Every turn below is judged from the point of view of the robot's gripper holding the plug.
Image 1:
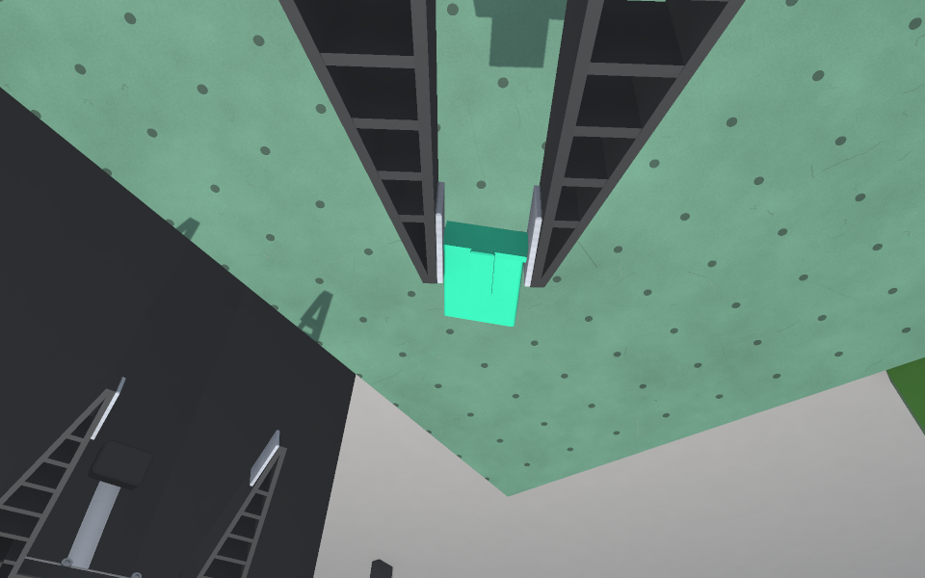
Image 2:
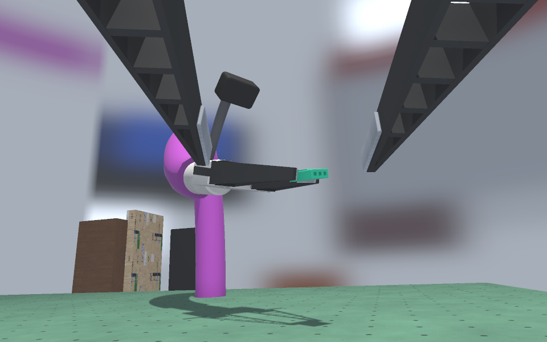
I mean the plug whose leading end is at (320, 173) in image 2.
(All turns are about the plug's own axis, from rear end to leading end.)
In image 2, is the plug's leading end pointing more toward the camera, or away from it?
Toward

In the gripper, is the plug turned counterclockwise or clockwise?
Clockwise
